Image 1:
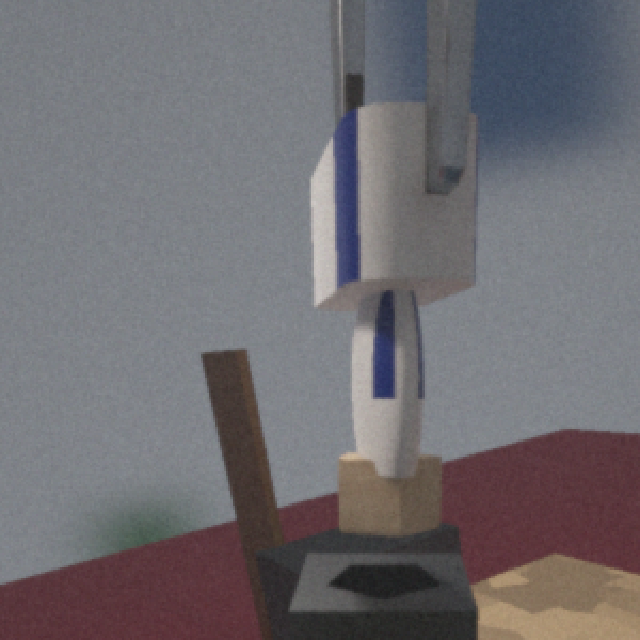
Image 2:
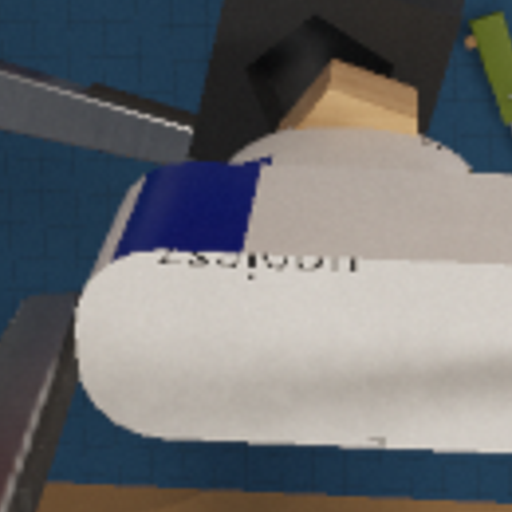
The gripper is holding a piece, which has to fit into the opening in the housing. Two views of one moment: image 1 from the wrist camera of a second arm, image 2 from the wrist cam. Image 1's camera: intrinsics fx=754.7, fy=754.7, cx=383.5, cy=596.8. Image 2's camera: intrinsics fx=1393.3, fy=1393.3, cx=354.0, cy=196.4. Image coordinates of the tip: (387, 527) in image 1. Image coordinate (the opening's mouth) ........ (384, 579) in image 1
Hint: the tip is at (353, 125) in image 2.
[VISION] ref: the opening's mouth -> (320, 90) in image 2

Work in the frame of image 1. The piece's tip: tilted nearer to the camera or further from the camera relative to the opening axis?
Nearer
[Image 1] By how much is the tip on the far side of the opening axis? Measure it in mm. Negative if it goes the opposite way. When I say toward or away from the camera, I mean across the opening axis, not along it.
6.9
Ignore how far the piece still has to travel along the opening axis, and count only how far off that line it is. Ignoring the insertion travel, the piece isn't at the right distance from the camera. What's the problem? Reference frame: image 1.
It's too far from the camera.
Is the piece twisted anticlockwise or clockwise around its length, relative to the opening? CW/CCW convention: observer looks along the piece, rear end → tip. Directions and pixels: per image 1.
Anticlockwise
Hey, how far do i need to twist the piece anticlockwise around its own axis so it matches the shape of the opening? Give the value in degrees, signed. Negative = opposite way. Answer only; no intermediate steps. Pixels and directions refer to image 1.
-13
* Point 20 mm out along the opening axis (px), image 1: (384, 487)
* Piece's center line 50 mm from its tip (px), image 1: (385, 282)
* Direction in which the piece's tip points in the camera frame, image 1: [0.01, 0.96, 0.27]
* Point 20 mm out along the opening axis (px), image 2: (303, 131)
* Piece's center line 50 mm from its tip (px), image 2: (344, 264)
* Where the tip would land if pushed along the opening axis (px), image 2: (359, 105)
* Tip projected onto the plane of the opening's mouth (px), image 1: (387, 569)
